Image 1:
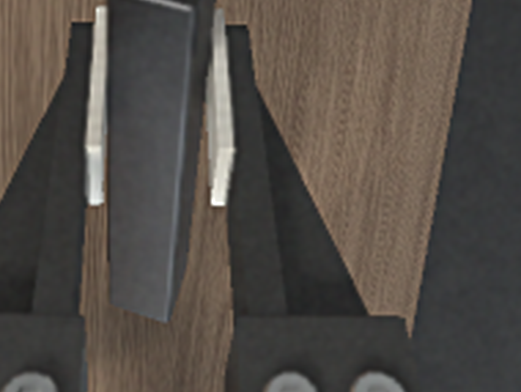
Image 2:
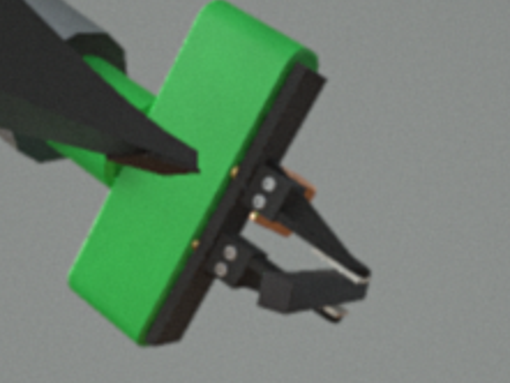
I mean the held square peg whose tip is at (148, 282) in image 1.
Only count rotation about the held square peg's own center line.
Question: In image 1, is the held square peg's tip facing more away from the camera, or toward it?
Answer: Away
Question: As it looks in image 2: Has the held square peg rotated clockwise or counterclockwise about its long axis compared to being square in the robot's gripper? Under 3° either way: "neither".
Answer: Counterclockwise
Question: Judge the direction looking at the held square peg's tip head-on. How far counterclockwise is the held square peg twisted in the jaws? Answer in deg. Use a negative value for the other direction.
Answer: 18
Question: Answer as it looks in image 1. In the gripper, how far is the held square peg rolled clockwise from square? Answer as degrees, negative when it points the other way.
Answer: 18
